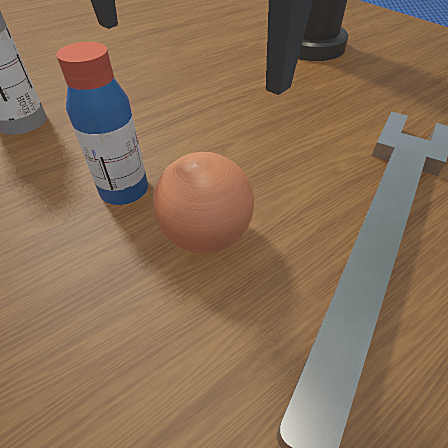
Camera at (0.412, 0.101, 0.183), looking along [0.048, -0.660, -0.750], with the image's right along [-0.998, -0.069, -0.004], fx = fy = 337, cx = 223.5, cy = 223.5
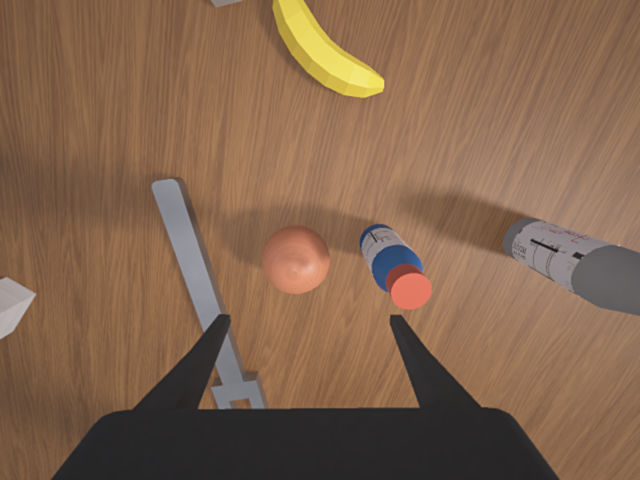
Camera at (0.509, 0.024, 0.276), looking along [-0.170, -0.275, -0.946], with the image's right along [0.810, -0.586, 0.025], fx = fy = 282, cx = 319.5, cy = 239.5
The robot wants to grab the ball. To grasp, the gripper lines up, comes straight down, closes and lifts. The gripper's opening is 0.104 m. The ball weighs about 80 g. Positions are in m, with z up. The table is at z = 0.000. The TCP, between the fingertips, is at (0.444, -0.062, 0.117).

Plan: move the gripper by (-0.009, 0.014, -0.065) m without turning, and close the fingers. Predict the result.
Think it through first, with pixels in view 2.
Open fingertips: (232, 267) and (353, 268)
Their height above the table: 0.053 m
Way in: clear.
The fingers overlap it by 0.011 m from their tips.
They meet a corner or a slope.
That's too steep for friction to hold.
Answer: It slips out of the fingers as they lift.

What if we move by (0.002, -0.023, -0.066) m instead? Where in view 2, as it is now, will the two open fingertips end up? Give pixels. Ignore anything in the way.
(270, 291) and (386, 292)

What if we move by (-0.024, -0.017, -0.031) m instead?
(233, 325) and (365, 325)
